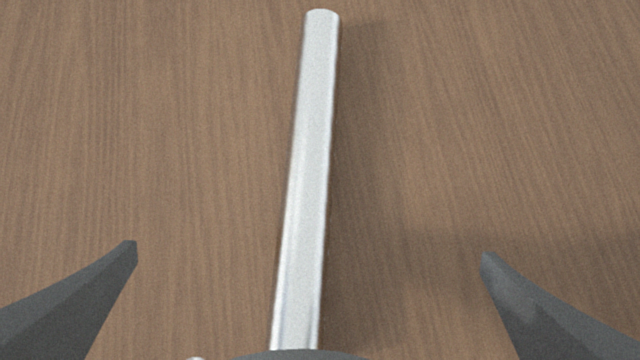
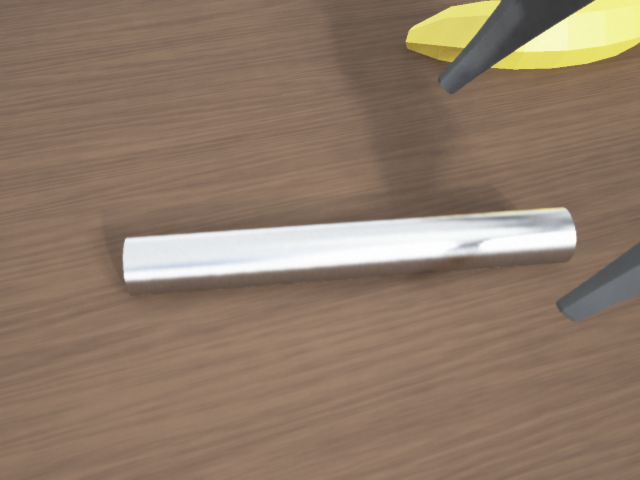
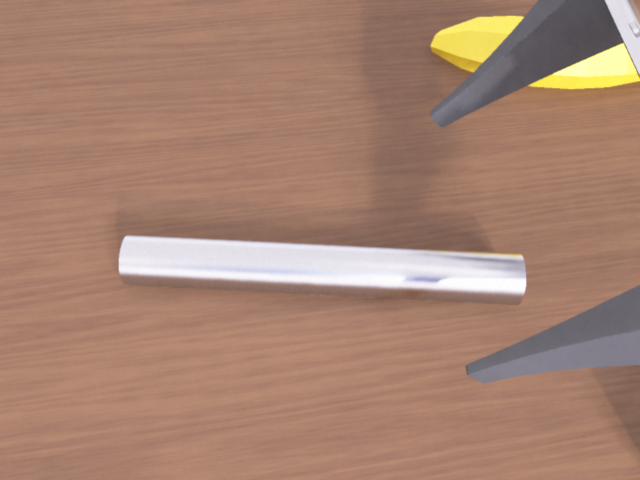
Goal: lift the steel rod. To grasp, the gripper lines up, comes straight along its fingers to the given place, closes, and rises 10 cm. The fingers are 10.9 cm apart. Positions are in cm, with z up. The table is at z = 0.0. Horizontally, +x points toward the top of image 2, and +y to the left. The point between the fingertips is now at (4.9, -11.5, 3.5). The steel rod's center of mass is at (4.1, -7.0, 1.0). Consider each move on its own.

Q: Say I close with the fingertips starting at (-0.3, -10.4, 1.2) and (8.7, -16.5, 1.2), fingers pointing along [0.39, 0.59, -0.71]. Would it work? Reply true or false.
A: false

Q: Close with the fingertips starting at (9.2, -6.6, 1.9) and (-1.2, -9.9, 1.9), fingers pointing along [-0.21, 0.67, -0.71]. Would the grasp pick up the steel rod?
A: No

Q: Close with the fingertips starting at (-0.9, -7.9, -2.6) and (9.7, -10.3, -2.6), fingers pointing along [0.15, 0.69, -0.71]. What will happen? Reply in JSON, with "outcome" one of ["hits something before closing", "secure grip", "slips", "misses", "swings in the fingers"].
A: {"outcome": "hits something before closing"}
